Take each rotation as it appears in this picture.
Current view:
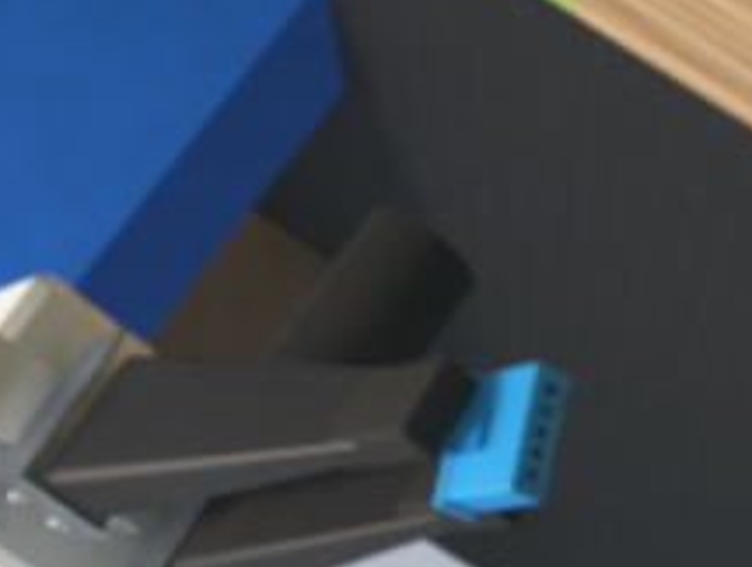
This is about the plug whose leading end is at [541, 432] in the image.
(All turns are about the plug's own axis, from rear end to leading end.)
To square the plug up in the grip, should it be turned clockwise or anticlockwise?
Clockwise
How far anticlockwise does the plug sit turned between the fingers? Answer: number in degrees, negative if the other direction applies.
17.6
